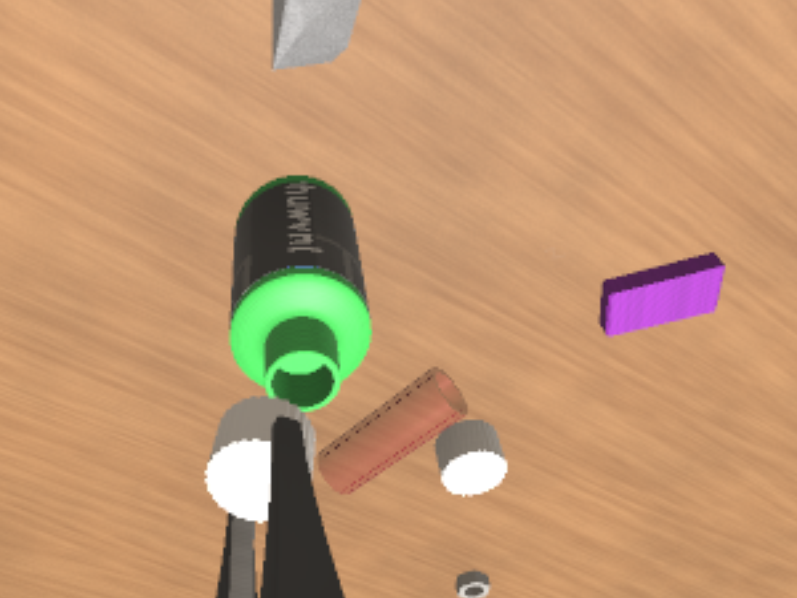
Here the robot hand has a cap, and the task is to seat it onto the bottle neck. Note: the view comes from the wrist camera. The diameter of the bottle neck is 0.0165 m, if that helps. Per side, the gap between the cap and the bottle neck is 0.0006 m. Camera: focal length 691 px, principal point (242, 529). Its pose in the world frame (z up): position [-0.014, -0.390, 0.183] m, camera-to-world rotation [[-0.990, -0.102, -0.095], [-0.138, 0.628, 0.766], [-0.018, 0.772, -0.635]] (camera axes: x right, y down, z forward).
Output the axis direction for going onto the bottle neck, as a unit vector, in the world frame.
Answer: [0.00, 0.00, -1.00]
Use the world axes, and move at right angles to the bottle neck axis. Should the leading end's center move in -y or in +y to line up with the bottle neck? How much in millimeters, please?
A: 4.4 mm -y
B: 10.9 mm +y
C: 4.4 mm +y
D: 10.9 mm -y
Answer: D
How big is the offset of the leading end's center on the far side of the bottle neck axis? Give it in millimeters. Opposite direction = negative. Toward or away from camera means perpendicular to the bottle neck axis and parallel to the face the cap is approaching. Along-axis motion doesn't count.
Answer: 9.4
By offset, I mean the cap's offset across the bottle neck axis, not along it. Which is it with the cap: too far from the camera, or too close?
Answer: Too far from the camera, 9.4 mm.
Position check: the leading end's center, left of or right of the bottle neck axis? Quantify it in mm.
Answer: left, 8.3 mm
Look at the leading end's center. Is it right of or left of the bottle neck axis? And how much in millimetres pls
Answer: left, 8.3 mm
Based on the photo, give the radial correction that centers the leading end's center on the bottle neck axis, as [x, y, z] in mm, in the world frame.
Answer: [-6.2, -10.9, 0.0]
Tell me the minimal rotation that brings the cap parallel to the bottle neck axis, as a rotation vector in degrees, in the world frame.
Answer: [-6, -7, 0]
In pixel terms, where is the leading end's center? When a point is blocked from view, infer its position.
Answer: (266, 437)
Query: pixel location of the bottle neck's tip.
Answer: (302, 383)
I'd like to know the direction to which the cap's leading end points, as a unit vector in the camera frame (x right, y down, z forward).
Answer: [0.13, -0.68, 0.72]
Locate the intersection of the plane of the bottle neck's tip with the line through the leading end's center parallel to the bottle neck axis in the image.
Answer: (266, 418)
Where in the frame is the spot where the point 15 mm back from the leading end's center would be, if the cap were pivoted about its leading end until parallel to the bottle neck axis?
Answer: (266, 487)
